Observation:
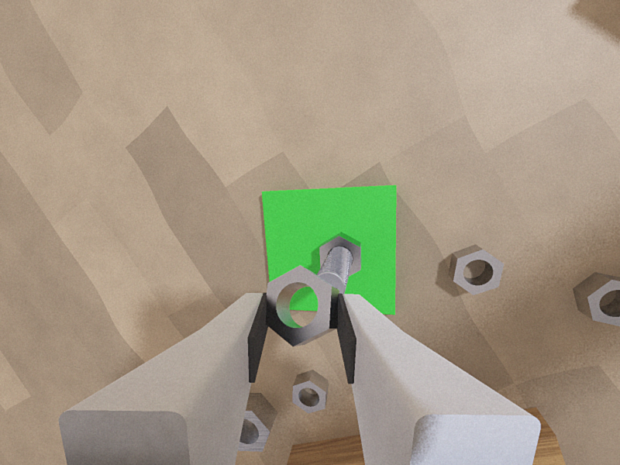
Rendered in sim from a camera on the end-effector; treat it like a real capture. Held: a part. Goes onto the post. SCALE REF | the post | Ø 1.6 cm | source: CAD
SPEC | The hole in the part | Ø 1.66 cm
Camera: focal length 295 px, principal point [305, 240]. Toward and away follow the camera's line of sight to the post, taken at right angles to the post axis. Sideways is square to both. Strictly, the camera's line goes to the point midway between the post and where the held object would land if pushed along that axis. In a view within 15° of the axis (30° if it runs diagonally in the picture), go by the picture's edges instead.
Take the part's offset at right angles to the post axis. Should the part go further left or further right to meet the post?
right

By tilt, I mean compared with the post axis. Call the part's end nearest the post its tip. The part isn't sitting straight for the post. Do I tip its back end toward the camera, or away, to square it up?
Away

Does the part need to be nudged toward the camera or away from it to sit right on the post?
Toward it

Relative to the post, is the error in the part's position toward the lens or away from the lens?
Away from the lens

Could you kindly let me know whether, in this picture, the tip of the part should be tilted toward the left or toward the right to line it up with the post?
The tip should be tilted toward the left.

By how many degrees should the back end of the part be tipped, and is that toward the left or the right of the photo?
17°, toward the right.

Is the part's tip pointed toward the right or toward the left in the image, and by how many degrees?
Toward the right, 17°
